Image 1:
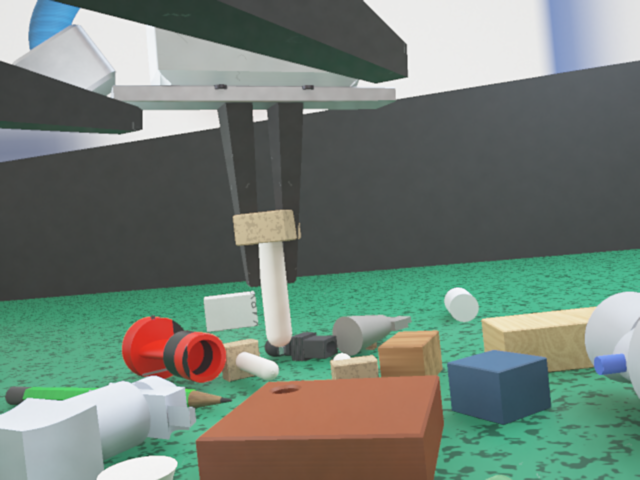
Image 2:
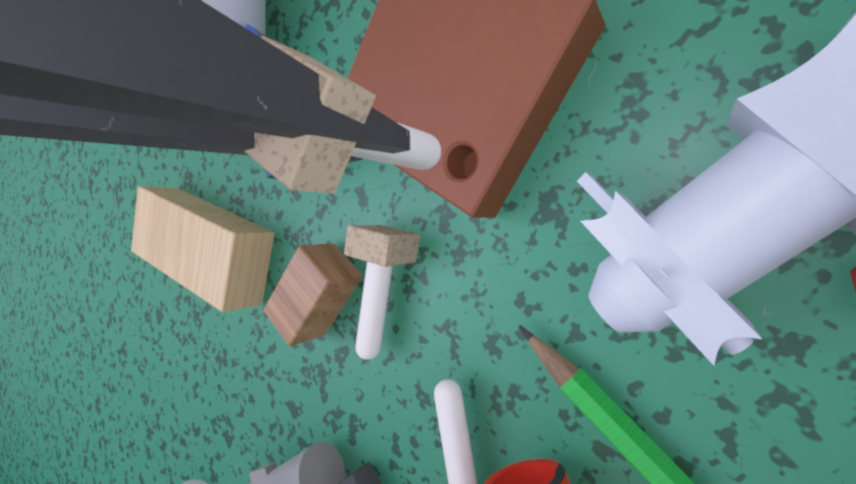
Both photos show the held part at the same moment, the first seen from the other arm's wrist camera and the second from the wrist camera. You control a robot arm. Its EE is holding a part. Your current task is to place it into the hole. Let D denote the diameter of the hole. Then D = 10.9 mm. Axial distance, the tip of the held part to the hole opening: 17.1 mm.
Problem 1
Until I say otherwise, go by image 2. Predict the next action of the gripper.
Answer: It's lined up and straight, so push it straight in.
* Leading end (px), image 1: (280, 346)
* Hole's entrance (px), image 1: (285, 389)
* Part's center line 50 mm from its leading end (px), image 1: (267, 220)
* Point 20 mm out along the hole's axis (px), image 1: (280, 338)
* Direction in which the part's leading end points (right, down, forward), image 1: [0.10, 0.99, 0.02]
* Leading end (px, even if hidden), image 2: (432, 153)
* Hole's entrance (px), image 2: (460, 161)
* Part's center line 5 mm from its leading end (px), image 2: (422, 151)
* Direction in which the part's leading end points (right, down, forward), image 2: [0.53, -0.04, 0.85]
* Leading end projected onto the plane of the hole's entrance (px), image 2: (460, 161)
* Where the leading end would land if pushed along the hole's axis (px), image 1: (285, 389)
